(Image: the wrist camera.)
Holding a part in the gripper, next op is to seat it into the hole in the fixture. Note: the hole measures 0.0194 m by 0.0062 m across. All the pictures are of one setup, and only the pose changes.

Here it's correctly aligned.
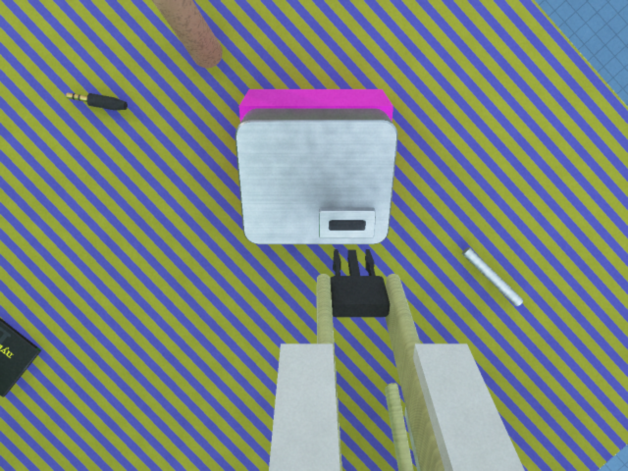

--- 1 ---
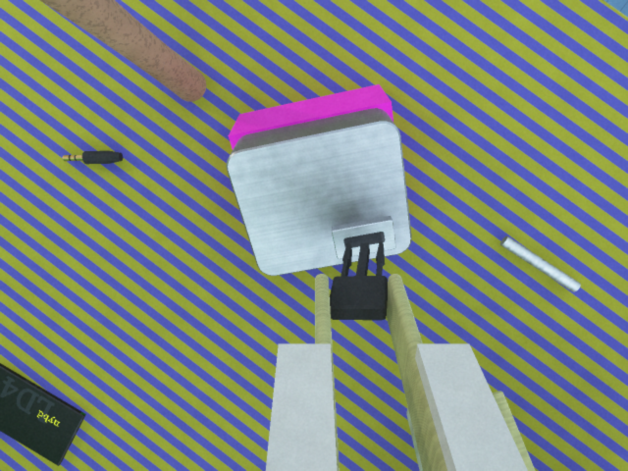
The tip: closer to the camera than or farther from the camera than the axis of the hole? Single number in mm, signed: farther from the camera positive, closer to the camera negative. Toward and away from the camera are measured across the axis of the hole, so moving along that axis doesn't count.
-2.2
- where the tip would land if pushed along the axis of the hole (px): x=363, y=236

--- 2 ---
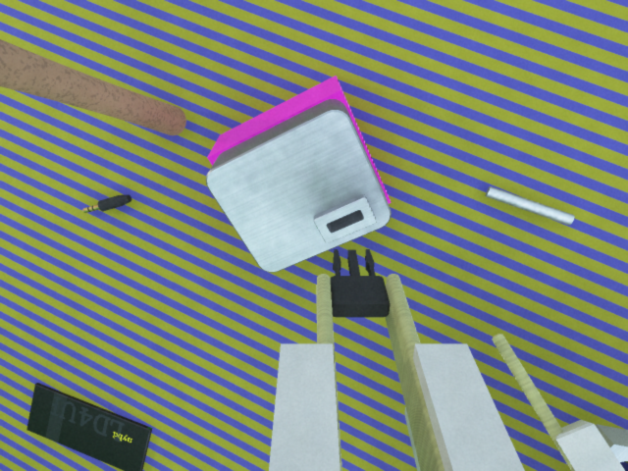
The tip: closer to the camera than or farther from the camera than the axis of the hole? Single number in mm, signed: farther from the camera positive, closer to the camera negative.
+3.5
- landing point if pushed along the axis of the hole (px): x=347, y=227

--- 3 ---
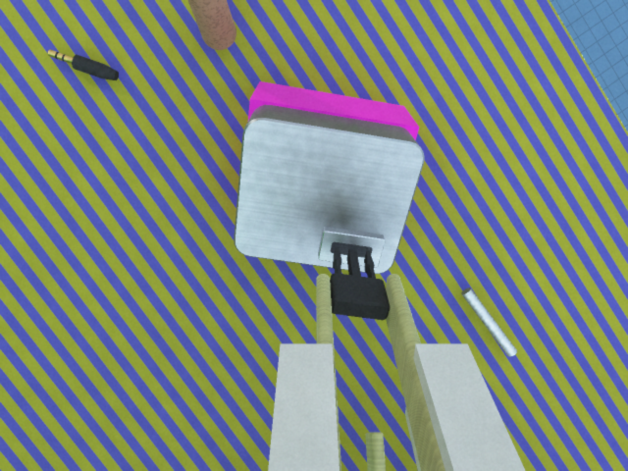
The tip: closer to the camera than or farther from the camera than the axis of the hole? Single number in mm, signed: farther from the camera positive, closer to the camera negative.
+0.1
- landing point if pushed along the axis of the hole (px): x=351, y=250

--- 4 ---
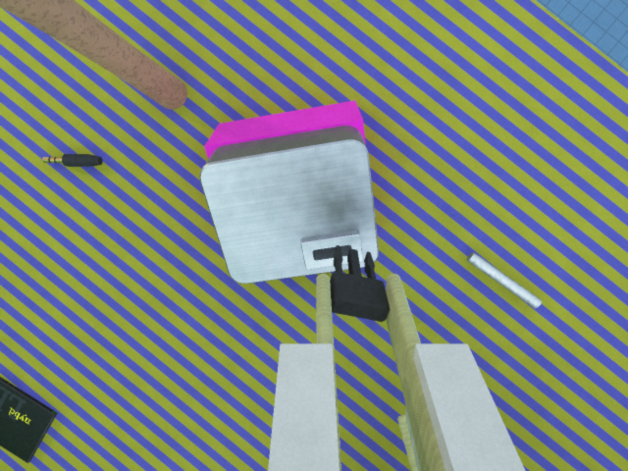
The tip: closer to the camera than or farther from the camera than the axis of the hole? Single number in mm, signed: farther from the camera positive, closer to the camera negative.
-5.5
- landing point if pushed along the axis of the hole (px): x=350, y=240

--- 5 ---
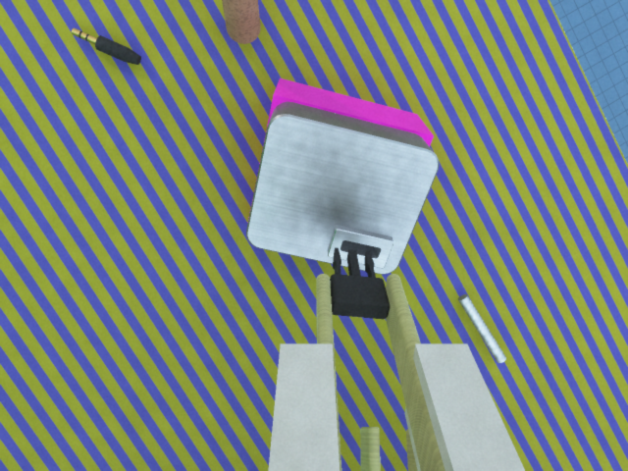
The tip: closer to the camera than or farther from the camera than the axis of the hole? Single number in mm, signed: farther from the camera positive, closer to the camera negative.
-3.7
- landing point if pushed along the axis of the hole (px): x=350, y=244

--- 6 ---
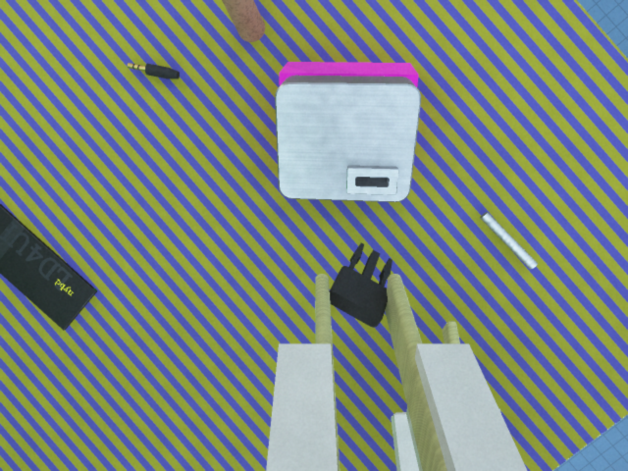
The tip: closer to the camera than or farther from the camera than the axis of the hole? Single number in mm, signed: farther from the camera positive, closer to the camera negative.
+10.7
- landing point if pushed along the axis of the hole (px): x=369, y=199
